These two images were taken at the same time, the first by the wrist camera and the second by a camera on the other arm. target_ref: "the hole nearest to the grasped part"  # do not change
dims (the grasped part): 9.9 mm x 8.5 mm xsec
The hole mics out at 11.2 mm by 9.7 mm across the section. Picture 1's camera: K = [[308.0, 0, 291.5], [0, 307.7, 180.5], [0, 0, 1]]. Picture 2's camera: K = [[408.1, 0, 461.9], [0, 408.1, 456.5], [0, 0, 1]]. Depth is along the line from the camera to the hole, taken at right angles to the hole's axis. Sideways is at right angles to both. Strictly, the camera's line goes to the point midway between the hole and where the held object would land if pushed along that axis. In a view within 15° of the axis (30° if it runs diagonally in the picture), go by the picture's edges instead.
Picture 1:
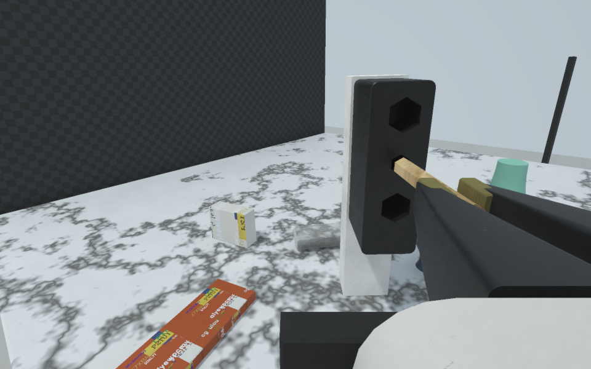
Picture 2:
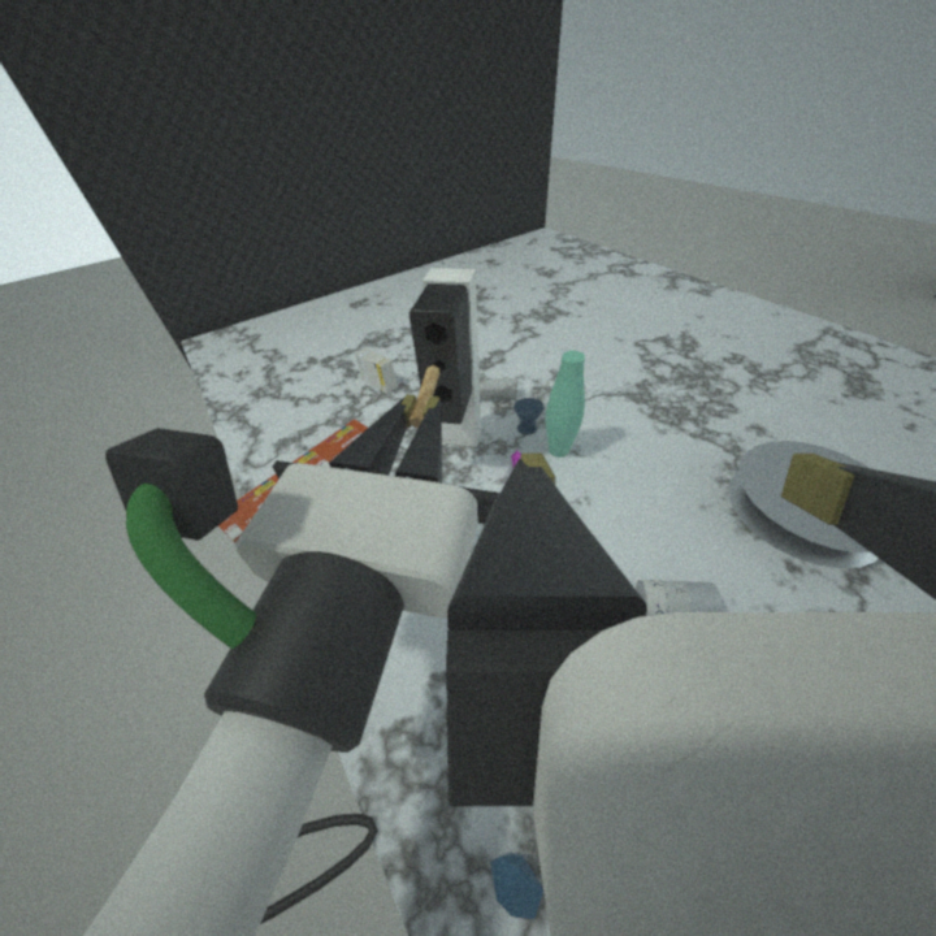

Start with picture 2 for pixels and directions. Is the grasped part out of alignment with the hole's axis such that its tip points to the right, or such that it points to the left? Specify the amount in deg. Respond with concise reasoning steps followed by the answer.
Tip at (433, 371)
50 mm back along its center line: (419, 413)
If it were straight, that would be at (414, 413)
The difference has a component of 5.2 px to the right
At about 1.5 px/mm, that's 5.2 / 1.5 = 3.5 mm
Its tail end leans asin(3.5 / 50) = 4° that way, so its tip points to the left
Answer: 4° left

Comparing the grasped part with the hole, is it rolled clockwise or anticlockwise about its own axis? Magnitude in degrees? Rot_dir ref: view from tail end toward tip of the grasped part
1° clockwise

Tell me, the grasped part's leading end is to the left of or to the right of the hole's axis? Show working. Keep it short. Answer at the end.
Tip at (433, 371), hole at (439, 366)
Gap along the axis ≈ 9.6 mm
Pushed straight in, it lands at (436, 364)
Its miss has a component of 3.5 px to the left
Scale that way ≈ 1.31 px/mm
Offset = 3.5 / 1.31 = 2.7 mm
Answer: left
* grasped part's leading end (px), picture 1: (402, 166)
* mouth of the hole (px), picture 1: (400, 164)
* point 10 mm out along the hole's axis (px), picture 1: (406, 169)
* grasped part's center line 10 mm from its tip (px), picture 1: (410, 172)
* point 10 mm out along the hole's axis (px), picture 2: (436, 373)
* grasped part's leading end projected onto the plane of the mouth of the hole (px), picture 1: (396, 161)

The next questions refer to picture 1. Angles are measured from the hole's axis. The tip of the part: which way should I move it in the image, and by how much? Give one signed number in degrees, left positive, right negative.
-4°

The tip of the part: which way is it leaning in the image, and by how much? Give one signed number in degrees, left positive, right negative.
4°
